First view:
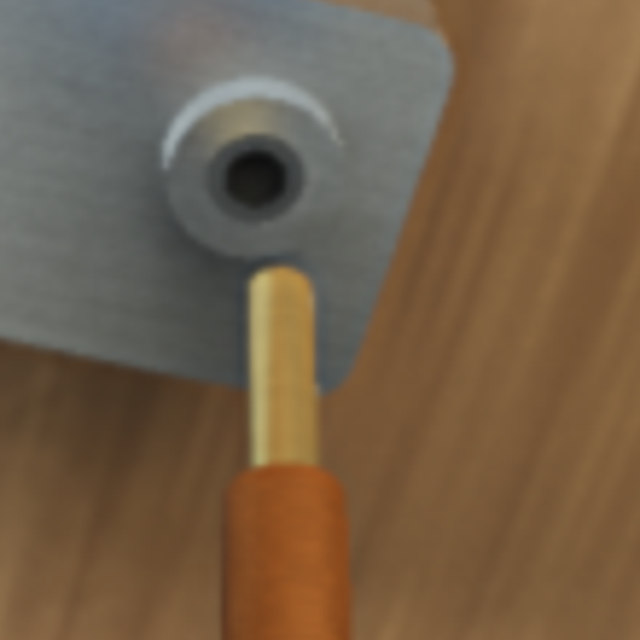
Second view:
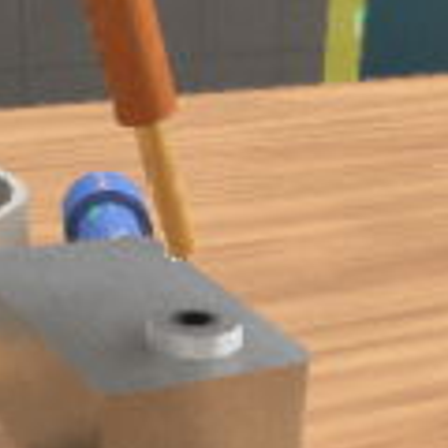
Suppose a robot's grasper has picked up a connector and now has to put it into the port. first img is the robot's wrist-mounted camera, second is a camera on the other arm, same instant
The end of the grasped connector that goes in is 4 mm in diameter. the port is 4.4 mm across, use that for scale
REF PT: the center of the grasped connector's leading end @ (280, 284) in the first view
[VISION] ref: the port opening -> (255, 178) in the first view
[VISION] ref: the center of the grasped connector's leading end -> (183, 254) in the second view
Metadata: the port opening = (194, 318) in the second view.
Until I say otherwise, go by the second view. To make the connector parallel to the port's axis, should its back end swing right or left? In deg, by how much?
14° right
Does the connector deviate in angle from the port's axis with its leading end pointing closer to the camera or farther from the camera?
farther
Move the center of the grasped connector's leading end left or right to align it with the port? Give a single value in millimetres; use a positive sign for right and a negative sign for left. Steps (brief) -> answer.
Leading end at (183, 254), port at (194, 318)
Gap along the axis ≈ 9.4 mm
Pushed straight in, it lands at (182, 326)
Its miss has a component of 12.4 px left
Scale that way ≈ 7.83 px/mm
Offset = 12.4 / 7.83 = 1.6 mm
Final answer: 1.6
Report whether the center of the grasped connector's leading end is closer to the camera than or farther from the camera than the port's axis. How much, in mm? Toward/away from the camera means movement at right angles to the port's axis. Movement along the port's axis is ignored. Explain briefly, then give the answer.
The second view: leading end at (183, 254), port at (194, 318)
The first view: leading end at (280, 284), port at (255, 178)
Let g be the gap along the axis, d the offset away from the second view's camera, and s the offset to the right in the second view
s ≈ -1.6 mm
In the second view it looks 7.7 mm out along the axis: 0.93 g + 0.37 d = 7.7
In the first view it looks 6.9 mm out along the axis: 0.44 g - 0.69 d - 0.58 s = 6.9
Solving: g = 9.4 mm, d = -2.7 mm
Final answer: 2.7 mm closer
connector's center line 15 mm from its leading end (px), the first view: (284, 462)
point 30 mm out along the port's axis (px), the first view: (293, 415)
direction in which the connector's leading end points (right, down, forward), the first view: [-0.02, -0.56, 0.83]
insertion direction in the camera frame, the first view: [-0.08, -0.31, 0.95]
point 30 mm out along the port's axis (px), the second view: (200, 74)
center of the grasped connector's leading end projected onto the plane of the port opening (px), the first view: (270, 218)
